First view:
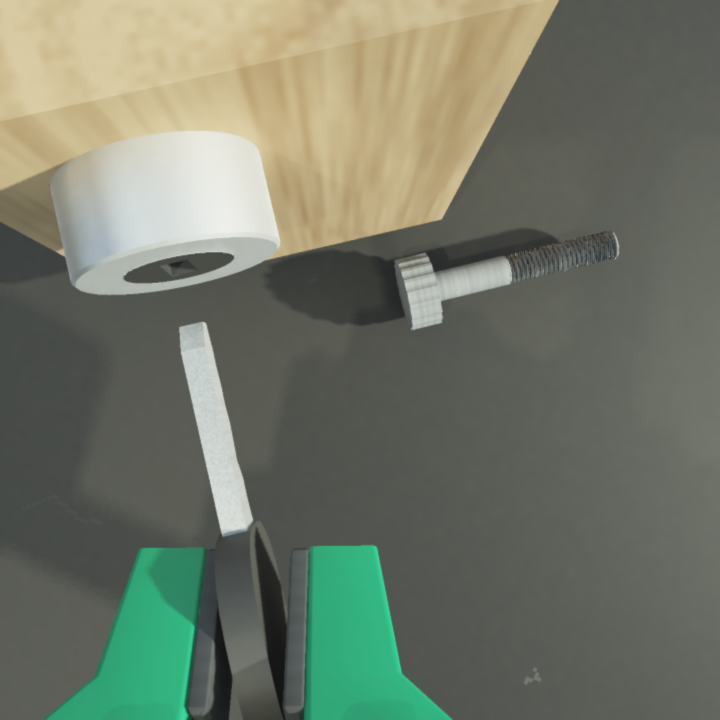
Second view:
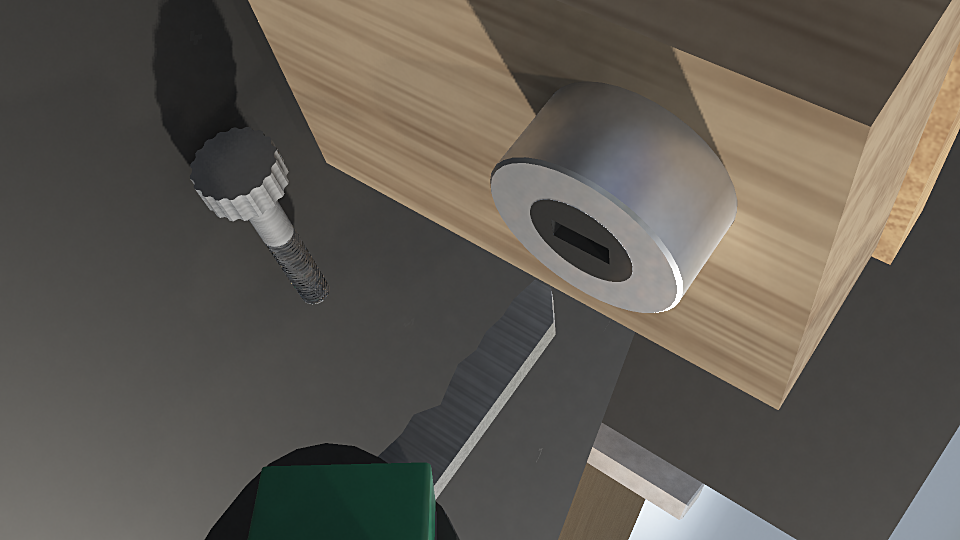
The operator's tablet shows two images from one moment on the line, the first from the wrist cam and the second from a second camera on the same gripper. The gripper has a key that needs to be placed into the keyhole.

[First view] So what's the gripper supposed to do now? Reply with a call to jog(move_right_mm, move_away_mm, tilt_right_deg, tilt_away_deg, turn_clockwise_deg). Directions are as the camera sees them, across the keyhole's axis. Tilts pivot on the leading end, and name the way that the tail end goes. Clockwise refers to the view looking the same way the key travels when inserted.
jog(0.0, 0.0, 0, 0, 0)
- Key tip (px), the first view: (192, 325)
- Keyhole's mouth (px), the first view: (179, 267)
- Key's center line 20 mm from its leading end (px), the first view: (232, 500)
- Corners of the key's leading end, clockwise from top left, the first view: (179, 327), (202, 321), (205, 323), (182, 328)
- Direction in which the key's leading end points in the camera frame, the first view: [-0.23, -0.97, 0.05]
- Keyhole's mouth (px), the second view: (580, 241)
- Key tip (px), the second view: (544, 290)
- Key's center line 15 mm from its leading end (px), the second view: (456, 408)
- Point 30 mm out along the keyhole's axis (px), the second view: (403, 479)
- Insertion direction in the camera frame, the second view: [0.58, -0.74, 0.33]
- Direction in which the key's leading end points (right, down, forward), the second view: [0.58, -0.74, 0.33]
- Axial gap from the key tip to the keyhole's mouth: 6.7 mm
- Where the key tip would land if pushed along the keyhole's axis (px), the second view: (580, 241)
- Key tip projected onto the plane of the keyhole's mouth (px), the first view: (179, 267)
